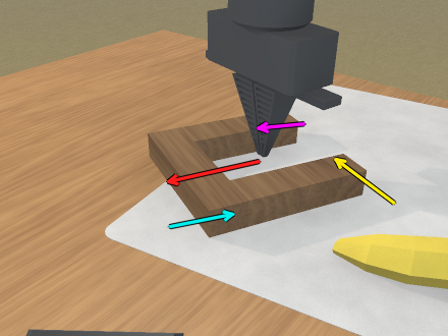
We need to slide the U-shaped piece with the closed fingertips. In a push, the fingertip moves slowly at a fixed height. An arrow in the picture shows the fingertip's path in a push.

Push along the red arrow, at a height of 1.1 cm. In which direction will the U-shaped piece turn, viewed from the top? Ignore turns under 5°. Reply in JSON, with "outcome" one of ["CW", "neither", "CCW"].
{"outcome": "neither"}
